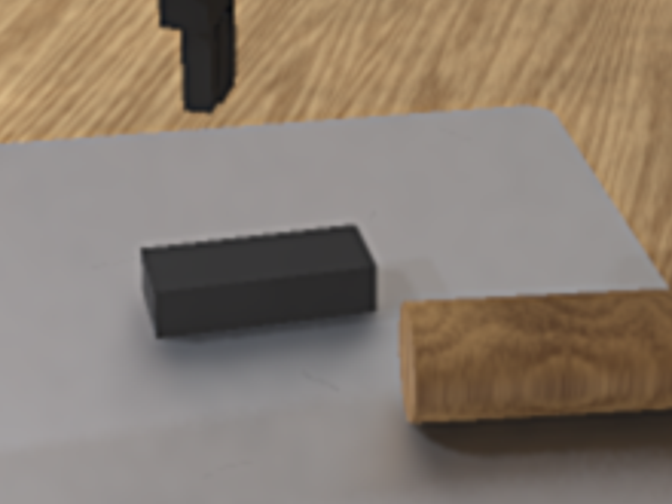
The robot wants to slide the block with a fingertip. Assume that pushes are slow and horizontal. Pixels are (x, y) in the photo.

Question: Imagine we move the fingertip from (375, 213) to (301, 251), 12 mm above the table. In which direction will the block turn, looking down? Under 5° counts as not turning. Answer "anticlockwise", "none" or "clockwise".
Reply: clockwise
